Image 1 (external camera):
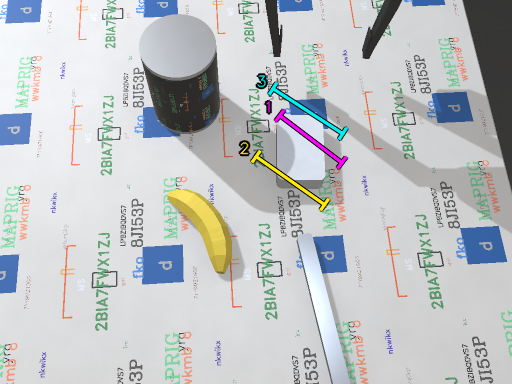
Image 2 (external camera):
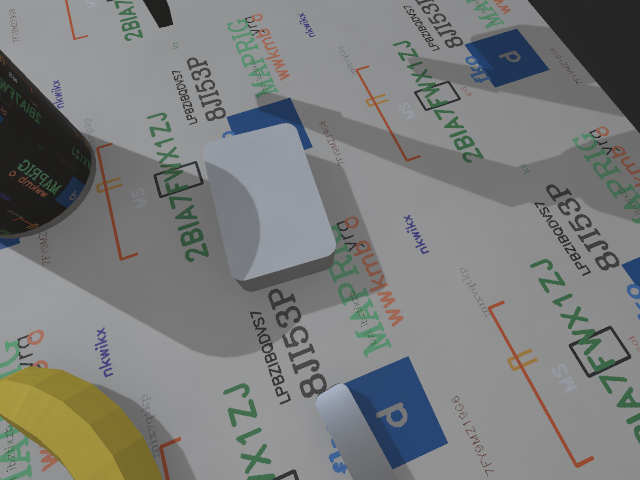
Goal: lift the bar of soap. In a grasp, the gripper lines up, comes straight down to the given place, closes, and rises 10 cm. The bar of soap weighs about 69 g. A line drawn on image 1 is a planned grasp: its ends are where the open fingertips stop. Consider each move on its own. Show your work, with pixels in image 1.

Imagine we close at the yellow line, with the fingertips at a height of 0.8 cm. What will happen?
Open fingertips: [256, 156] and [324, 204]
Way in: clear.
The fingers overlap it by 1.5 cm from their tips.
They meet a corner or a slope.
That's too steep for friction to hold.
Answer: It slips out as the fingers close.

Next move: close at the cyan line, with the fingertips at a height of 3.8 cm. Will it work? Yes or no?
Open fingertips: [272, 88] and [342, 133]
Way in: clear.
Between the pads: nothing. They close 1.5 cm short of it.
Answer: No
